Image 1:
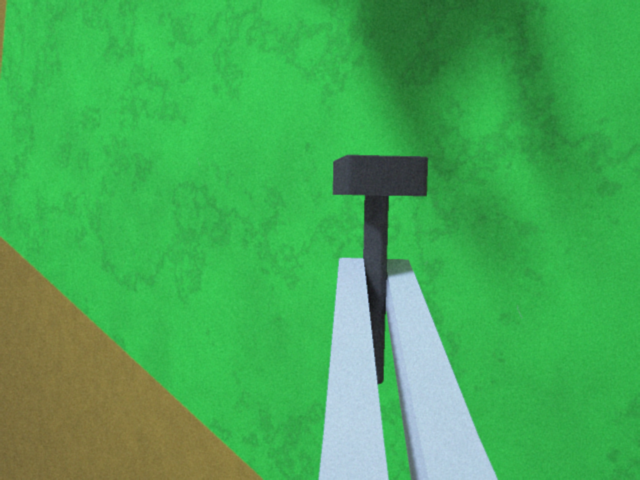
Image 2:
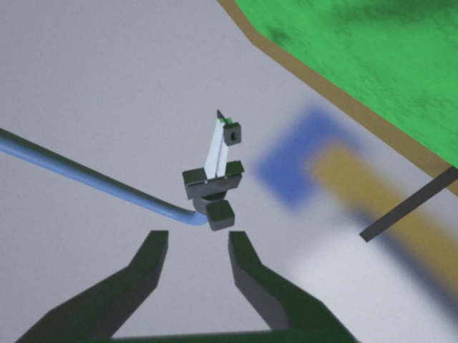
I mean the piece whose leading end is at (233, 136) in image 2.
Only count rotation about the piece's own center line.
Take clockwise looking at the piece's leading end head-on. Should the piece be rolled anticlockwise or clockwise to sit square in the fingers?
Clockwise
